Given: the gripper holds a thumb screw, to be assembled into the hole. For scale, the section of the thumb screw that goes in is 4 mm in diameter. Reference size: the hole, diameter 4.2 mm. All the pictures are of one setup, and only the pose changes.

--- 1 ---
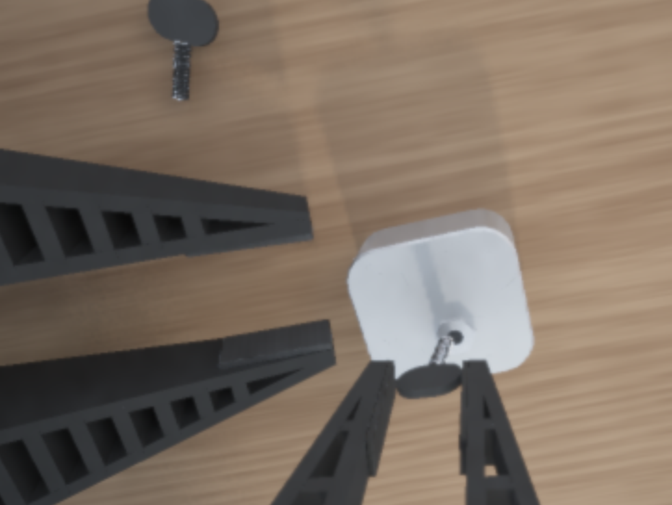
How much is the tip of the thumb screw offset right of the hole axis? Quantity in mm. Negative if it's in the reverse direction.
-2.2
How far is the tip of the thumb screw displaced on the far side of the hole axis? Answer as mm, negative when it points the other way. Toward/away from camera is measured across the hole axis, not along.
1.4
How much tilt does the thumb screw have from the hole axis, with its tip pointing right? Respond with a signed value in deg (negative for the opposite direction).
8.7
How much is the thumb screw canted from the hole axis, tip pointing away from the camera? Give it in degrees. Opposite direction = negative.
-1.6
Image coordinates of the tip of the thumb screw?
[446, 342]
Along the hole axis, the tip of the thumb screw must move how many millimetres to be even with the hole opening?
0.4 mm

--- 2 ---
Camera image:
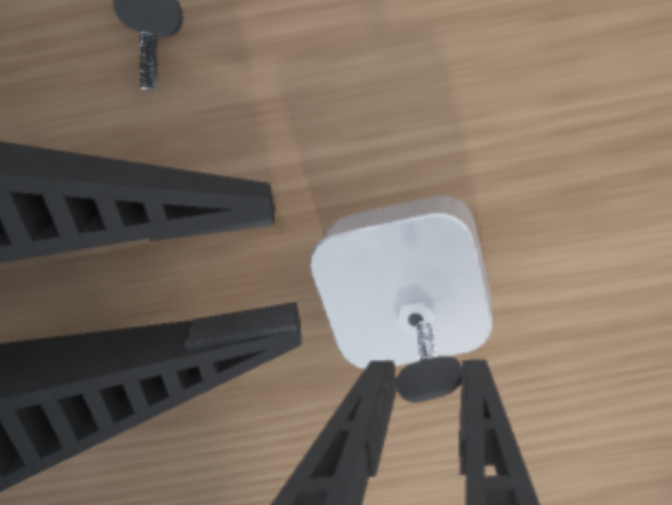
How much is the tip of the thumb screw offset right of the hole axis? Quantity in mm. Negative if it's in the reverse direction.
2.4
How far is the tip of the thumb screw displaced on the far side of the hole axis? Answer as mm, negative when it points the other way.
-2.3
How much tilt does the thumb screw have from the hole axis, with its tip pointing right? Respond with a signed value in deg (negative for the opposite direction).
-11.2
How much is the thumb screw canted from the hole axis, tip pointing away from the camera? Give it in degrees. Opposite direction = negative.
-11.3
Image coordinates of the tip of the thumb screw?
[424, 326]
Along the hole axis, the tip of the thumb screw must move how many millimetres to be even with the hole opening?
7.0 mm

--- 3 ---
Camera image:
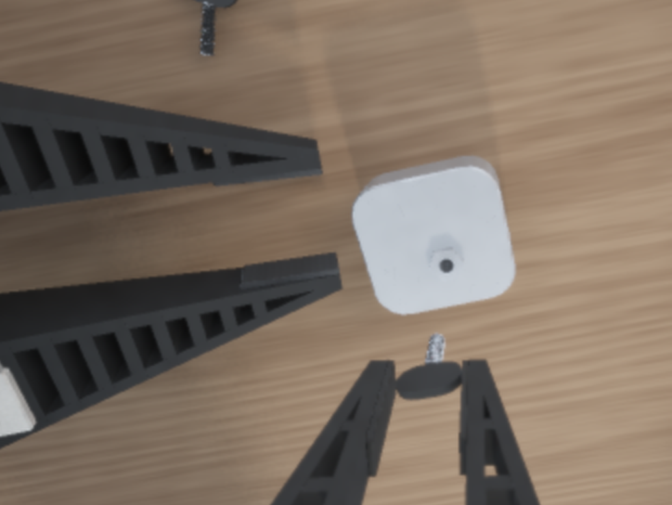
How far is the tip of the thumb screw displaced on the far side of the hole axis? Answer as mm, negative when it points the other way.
10.1
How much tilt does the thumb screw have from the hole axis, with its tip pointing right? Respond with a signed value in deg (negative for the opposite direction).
0.9
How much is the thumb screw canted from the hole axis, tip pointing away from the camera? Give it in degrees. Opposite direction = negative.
-1.8
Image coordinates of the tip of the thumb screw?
[437, 340]
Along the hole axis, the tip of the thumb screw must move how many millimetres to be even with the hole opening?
25.6 mm

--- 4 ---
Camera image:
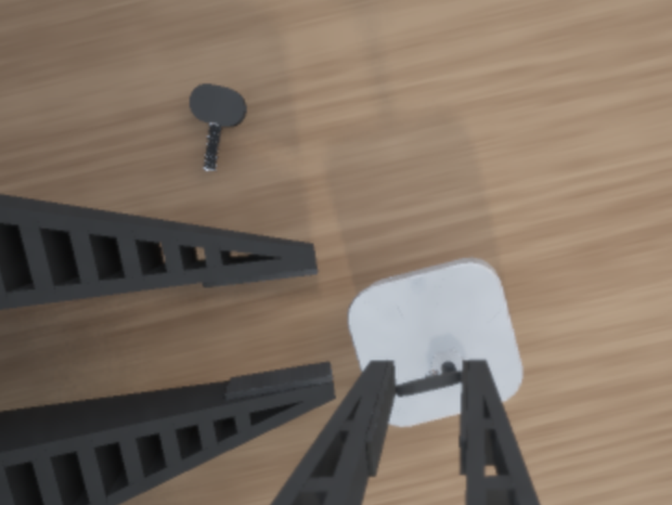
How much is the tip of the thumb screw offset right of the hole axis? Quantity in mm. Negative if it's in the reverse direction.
-3.2
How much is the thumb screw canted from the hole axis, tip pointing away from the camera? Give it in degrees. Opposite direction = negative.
12.1
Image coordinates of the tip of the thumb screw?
[433, 377]
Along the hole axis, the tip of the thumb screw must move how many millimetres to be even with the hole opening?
7.5 mm

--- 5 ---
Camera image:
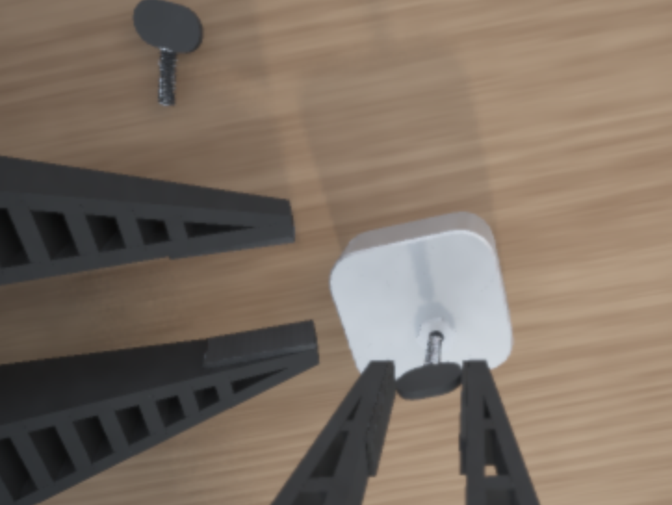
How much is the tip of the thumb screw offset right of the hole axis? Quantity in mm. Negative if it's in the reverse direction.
0.0
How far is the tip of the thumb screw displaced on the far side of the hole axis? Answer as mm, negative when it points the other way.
0.0
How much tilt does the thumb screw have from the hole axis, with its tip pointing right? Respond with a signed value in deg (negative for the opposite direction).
0.0
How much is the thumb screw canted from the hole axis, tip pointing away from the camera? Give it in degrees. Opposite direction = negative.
0.0
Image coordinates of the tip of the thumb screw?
[435, 343]
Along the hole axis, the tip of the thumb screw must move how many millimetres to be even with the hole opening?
2.9 mm

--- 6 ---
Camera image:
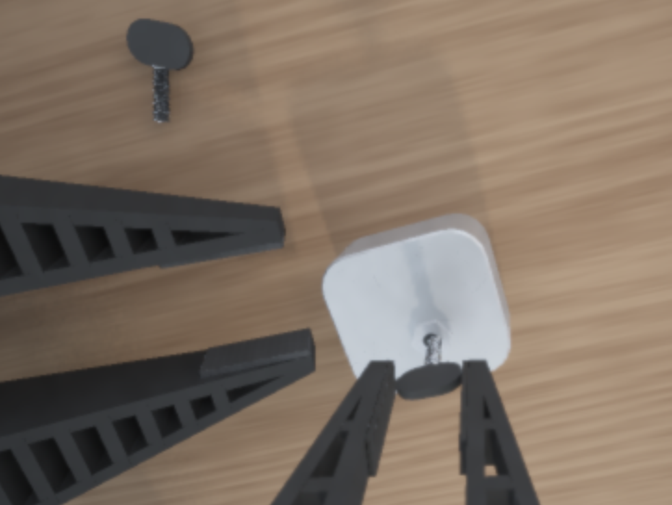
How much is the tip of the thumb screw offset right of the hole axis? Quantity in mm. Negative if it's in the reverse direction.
1.2
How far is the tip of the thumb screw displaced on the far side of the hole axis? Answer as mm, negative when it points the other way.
0.2
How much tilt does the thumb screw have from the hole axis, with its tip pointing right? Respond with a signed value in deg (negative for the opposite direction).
-2.9
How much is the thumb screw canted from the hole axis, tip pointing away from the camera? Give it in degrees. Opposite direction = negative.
-1.4
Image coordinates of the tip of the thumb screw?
[435, 343]
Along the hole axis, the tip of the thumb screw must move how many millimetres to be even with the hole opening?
0.3 mm

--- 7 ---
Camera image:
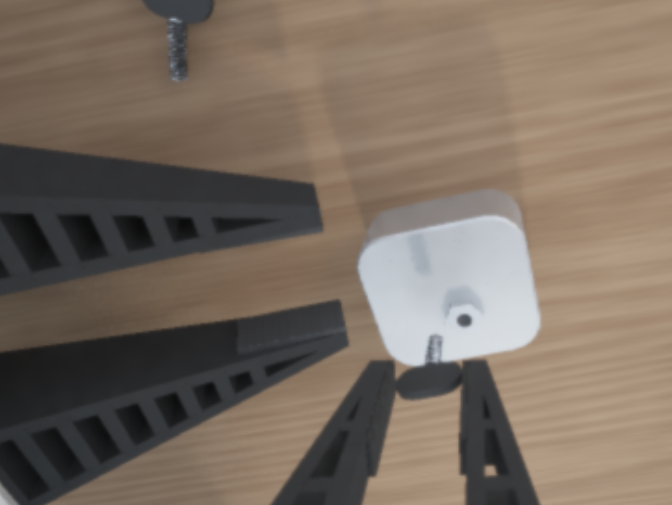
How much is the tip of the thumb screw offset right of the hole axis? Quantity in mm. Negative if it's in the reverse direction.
-6.7
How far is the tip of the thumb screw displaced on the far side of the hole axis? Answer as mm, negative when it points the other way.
2.9
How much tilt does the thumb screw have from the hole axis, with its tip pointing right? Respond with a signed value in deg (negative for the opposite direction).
1.4
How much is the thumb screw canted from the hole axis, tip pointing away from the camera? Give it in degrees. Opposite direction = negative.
5.7
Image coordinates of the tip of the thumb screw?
[436, 340]
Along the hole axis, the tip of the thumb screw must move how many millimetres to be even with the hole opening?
5.1 mm

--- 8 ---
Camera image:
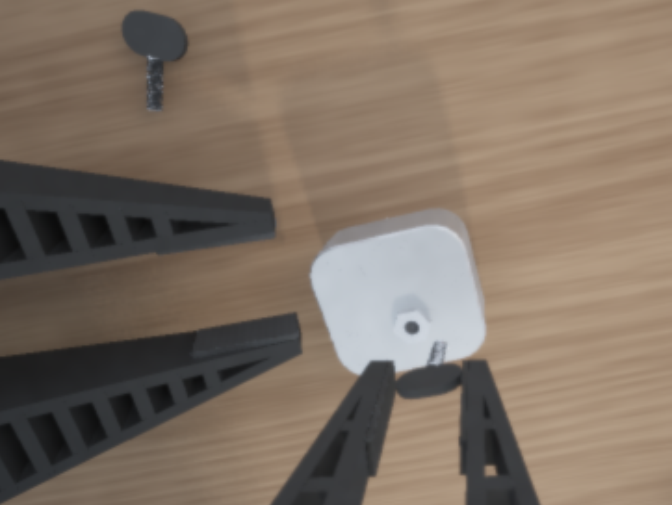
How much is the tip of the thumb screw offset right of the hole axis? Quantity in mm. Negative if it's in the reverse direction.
8.1
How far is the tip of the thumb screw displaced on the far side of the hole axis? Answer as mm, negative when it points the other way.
-1.9
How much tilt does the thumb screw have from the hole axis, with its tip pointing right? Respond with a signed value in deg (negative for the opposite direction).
4.6
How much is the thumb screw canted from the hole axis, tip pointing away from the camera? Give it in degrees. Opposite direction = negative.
1.8
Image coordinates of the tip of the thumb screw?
[440, 346]
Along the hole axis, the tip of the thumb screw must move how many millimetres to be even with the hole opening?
11.3 mm
